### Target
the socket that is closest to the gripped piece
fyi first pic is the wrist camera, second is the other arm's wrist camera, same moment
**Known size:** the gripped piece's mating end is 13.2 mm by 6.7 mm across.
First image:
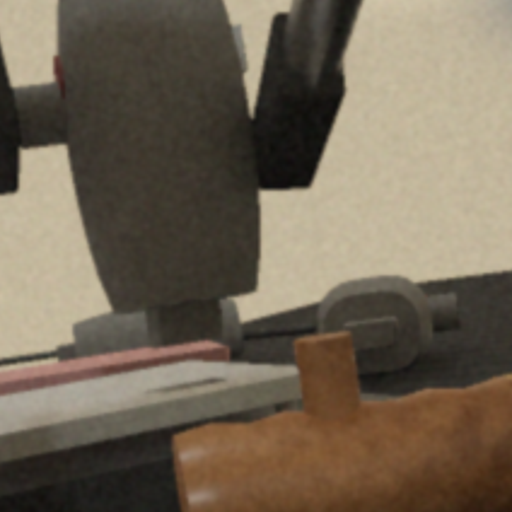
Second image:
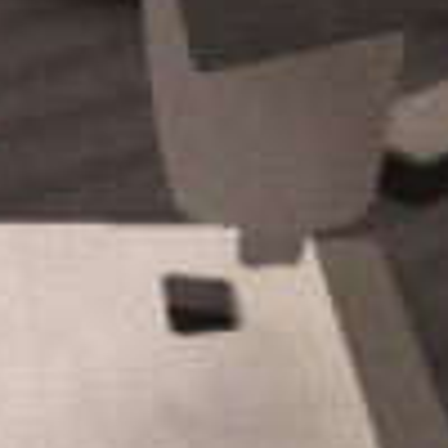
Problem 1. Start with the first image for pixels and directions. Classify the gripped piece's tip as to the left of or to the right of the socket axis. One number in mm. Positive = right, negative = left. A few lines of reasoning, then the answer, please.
Lower end at [191, 343], socket at [188, 385]
Gap along the axis ≈ 7.8 mm
Pushed straight in, it lands at [198, 388]
Its miss has a component of 9.1 px right
Scale that way ≈ 5.76 px/mm
Offset = 9.1 / 5.76 = 1.6 mm
=> 1.6
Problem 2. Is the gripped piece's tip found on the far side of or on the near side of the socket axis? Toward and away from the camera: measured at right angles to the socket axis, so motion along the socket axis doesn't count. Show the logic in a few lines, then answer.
The first image: lower end at [191, 343], socket at [188, 385]
The second image: lower end at [275, 244], socket at [202, 303]
Let g be the gap along the axis, d the offset away from the first image's camera, and s the offset to the right in the first image
s ≈ 1.6 mm
In the first image it looks 7.0 mm out along the axis: 0.99 g + 0.11 d = 7.0
In the second image it looks 7.5 mm across the axis (right is positive): -0.96 d + 0.26 s = 7.5
Solving: g = 7.9 mm, d = -7.4 mm
=> Near side
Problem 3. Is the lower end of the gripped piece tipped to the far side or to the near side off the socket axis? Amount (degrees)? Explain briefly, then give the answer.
If it were straight, the gripped piece would be seen about 86° from end-on
It's seen about 90° from end-on
Its top leans 90 - 86 = 4° to the far side, so its lower end points to the near side
=> Near side, 4 degrees
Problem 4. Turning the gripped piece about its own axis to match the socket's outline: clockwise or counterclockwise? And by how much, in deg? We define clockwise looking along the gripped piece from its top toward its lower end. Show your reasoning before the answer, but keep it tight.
Across its lower end, its midline runs from [155, 349] to [226, 337]
Matched to the socket, that would run from [157, 348] to [223, 338]
So it's rolled about 13° clockwise
=> Counterclockwise, 13 degrees
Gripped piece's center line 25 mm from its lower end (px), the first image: [168, 198]
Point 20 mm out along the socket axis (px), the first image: [171, 273]
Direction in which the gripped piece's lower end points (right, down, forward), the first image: [0.16, 0.99, -0.03]
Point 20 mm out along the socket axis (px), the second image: [212, 129]
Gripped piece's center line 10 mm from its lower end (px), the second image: [276, 155]
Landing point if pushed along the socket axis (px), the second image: [269, 310]
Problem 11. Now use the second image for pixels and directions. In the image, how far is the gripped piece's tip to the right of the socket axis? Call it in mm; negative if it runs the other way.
7.5
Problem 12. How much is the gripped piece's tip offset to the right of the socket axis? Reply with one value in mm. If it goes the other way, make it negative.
7.5
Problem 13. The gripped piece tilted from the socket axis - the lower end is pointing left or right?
Right
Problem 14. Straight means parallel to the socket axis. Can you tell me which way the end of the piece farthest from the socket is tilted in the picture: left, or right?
Left
